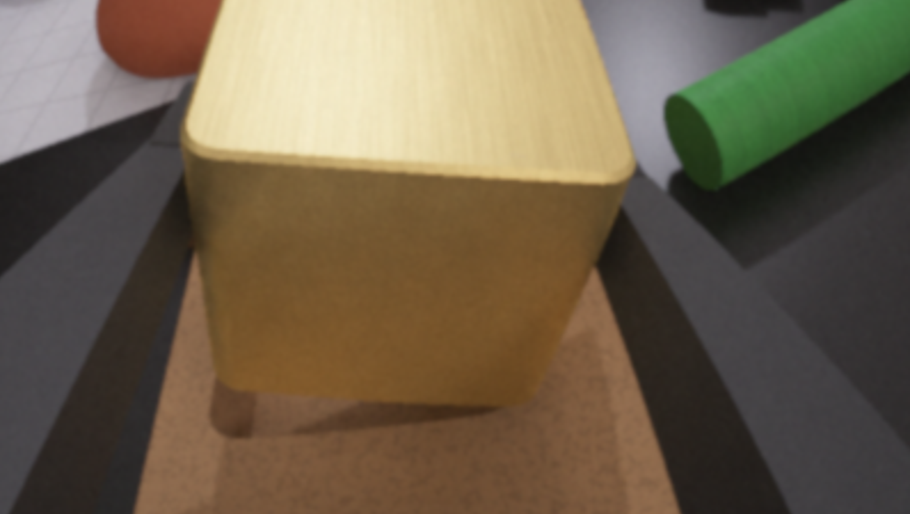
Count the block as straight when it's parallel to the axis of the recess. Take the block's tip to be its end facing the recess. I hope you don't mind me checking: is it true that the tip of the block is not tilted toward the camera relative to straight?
Yes

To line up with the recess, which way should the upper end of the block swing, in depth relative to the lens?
Away from the lens

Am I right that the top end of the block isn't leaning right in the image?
No

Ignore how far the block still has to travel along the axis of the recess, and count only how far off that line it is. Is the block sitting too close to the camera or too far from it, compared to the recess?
Too close

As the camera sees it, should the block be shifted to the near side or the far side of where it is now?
the far side

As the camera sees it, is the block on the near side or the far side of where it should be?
the near side

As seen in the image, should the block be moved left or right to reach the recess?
Left

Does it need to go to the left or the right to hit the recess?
left

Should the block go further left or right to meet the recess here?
left
